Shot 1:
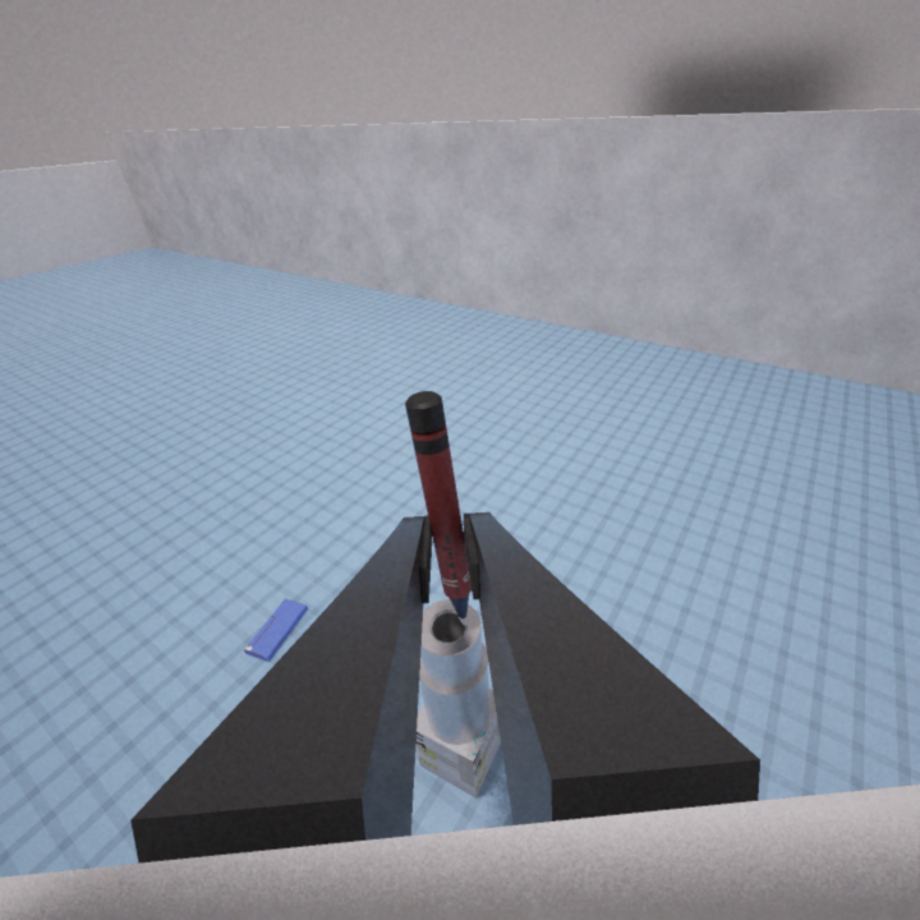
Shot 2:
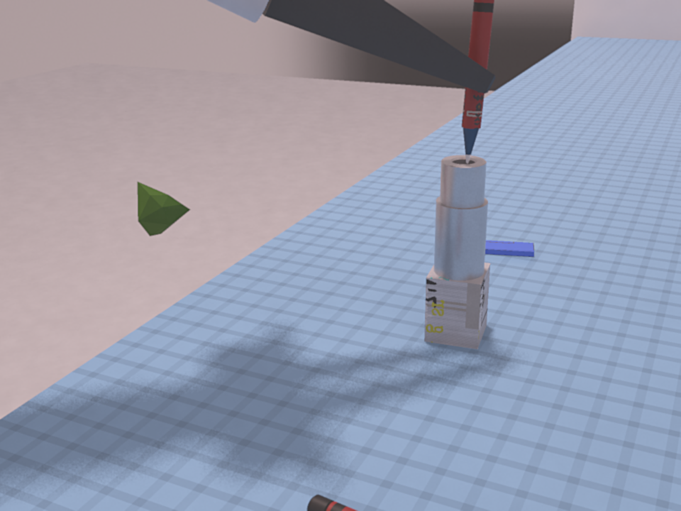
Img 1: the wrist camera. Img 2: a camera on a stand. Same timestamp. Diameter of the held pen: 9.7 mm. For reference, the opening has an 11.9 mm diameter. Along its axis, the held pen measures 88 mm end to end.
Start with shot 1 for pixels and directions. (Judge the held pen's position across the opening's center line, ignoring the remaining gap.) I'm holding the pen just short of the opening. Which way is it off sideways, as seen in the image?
Right.
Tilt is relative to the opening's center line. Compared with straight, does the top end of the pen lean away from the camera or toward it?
away
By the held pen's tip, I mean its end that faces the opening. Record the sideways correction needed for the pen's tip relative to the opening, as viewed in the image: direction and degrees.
Left, 4°
